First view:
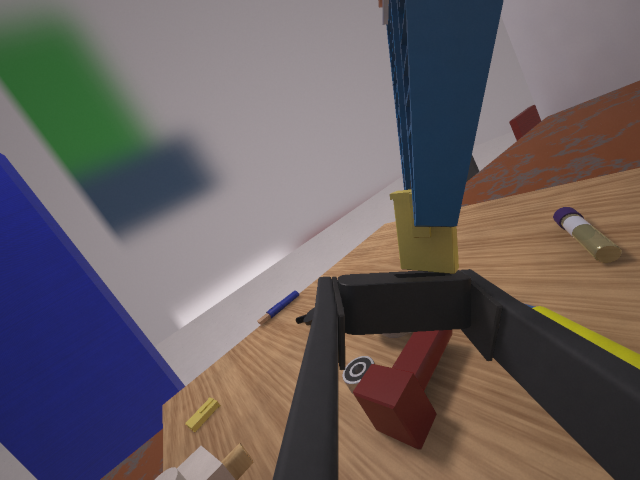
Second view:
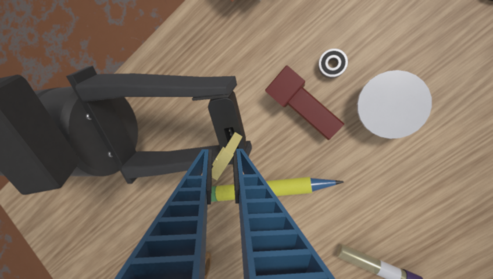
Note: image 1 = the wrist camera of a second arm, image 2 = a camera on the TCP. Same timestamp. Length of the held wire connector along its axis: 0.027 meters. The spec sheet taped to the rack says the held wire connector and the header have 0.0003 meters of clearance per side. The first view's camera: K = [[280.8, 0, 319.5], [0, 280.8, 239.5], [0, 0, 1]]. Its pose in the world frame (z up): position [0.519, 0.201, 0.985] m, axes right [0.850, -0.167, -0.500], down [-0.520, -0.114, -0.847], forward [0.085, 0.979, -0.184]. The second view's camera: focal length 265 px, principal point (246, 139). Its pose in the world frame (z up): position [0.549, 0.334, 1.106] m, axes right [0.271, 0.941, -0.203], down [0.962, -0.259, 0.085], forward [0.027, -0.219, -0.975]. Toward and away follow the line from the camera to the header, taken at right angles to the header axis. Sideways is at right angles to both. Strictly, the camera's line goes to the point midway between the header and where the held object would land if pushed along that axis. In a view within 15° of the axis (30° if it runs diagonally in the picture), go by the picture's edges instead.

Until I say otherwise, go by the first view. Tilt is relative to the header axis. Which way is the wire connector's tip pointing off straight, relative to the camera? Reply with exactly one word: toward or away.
away
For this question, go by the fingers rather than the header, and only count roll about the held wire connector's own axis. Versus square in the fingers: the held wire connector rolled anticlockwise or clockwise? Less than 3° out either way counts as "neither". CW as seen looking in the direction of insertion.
clockwise
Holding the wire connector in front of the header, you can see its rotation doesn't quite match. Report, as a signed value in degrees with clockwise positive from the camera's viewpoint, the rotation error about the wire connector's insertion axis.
+41 degrees
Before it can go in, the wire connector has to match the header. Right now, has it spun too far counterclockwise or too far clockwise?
clockwise
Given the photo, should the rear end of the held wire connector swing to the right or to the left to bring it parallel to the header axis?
right
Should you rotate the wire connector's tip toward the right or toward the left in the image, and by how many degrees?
Toward the left, 4°
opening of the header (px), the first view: (422, 274)
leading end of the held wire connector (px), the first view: (428, 268)
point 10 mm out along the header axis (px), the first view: (421, 245)
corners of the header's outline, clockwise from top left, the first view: (392, 274), (444, 271), (453, 275), (398, 278)
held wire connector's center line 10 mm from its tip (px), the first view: (426, 240)
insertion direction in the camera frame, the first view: [0.05, 1.00, 0.09]
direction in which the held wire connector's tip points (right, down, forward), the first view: [0.17, 0.95, 0.25]
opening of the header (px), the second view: (231, 140)
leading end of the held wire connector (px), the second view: (232, 144)
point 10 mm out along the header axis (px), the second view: (230, 148)
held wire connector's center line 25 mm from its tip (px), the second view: (221, 164)
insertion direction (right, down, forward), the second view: [0.02, -0.52, 0.85]
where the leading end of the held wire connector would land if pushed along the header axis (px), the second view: (232, 142)
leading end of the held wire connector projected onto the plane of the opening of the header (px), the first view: (428, 274)
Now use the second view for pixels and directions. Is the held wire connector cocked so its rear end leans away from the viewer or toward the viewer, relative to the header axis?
toward
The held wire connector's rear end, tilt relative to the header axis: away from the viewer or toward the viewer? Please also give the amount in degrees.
toward, 4°
